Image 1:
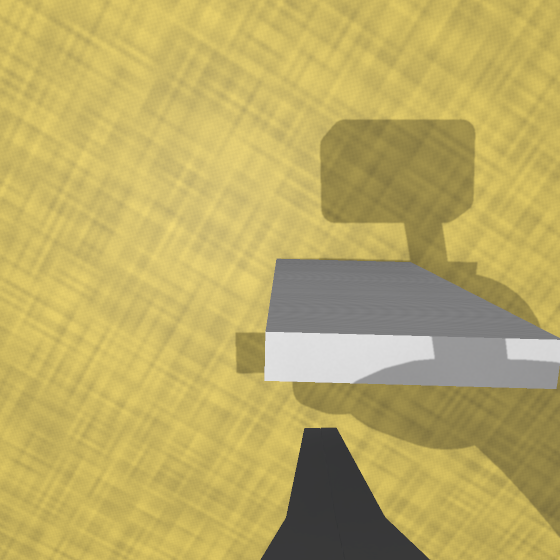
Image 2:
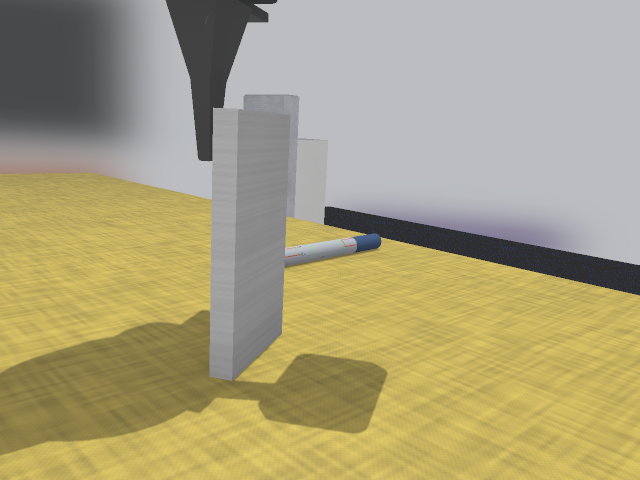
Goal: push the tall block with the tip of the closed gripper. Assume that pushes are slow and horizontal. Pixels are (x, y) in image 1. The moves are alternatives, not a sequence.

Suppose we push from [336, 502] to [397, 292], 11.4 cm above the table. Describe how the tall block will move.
It starts to tip over.

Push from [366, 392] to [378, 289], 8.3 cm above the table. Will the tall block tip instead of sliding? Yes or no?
Yes
